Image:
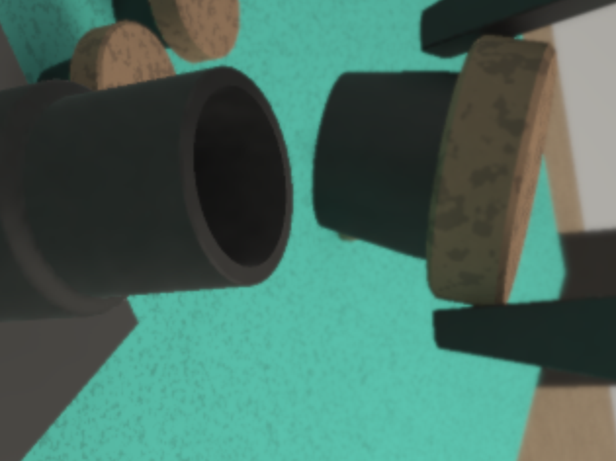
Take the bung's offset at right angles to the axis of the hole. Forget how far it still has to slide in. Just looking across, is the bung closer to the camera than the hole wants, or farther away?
farther away
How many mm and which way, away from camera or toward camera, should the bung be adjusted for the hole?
2.8 mm toward the camera.
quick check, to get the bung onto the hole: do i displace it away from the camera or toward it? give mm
toward the camera, 2.8 mm
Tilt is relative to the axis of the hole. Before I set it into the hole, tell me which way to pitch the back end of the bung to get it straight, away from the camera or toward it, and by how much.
Toward the camera by 8°
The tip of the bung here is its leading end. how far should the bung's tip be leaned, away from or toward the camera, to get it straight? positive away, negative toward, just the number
+8°
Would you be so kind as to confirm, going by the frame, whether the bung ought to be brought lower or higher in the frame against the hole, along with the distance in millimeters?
Lower, 1.9 mm
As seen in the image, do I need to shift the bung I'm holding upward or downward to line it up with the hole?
downward
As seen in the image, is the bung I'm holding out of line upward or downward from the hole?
upward
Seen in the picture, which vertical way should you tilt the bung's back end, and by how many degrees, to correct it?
Up, 16°
